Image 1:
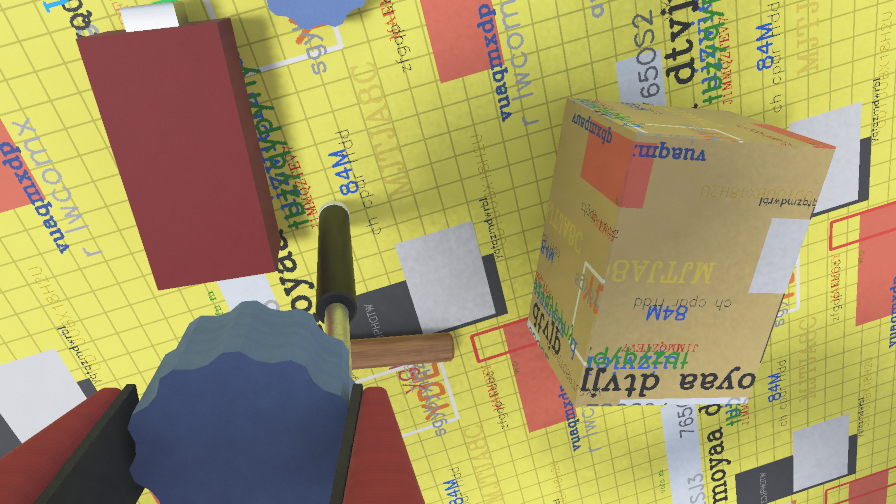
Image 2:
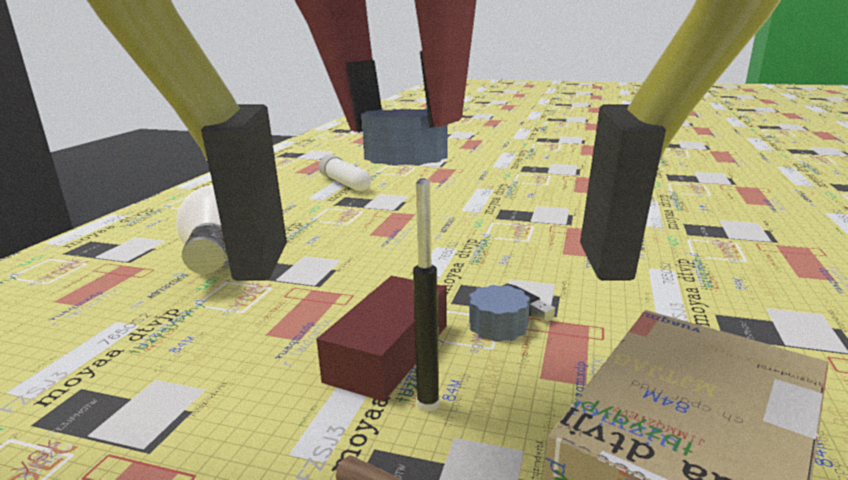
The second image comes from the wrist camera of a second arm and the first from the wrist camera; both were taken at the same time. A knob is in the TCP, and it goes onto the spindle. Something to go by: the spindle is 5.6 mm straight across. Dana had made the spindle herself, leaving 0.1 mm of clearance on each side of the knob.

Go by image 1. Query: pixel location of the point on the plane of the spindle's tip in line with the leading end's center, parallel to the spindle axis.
[263, 372]

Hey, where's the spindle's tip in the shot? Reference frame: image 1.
[339, 403]

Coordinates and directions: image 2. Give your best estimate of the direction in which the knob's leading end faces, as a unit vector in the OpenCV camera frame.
[0.01, 0.94, 0.33]

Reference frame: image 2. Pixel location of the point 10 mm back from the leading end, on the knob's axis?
[405, 132]

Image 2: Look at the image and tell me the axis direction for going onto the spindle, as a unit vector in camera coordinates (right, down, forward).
[0.02, 0.92, 0.39]

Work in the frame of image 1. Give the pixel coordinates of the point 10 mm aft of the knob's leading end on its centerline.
[252, 421]

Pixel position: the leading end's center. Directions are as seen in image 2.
[405, 157]

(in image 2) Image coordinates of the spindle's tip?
[422, 179]

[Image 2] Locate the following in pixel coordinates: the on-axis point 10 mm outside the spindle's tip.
[422, 153]

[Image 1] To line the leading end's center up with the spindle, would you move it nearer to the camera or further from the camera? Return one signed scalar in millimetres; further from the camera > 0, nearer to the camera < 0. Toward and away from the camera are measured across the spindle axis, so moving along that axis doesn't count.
7

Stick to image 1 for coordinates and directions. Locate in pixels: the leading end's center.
[260, 387]

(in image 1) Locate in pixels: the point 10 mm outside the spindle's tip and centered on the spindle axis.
[339, 437]

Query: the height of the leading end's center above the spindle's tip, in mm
5

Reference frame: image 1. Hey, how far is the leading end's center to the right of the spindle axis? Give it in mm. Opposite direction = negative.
-14

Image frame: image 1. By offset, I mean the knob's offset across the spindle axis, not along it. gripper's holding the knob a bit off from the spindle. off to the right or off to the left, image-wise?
to the left

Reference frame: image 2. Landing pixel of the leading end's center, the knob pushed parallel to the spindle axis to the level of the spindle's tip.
[406, 169]

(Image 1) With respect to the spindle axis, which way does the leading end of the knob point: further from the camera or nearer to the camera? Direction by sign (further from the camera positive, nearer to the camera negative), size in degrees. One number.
3

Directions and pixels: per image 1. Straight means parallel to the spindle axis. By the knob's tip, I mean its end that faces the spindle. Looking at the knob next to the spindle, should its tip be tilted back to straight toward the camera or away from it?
Its tip should be tilted back toward the camera.
